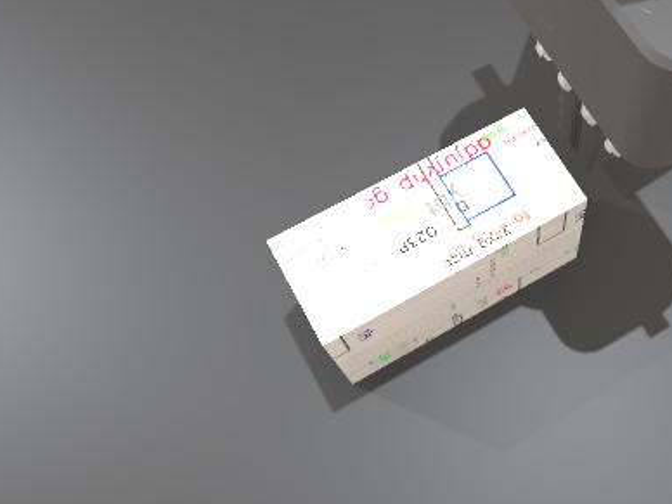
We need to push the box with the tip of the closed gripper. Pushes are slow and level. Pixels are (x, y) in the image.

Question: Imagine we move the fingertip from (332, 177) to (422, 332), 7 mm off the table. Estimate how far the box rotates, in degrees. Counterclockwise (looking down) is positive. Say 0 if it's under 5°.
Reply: 62
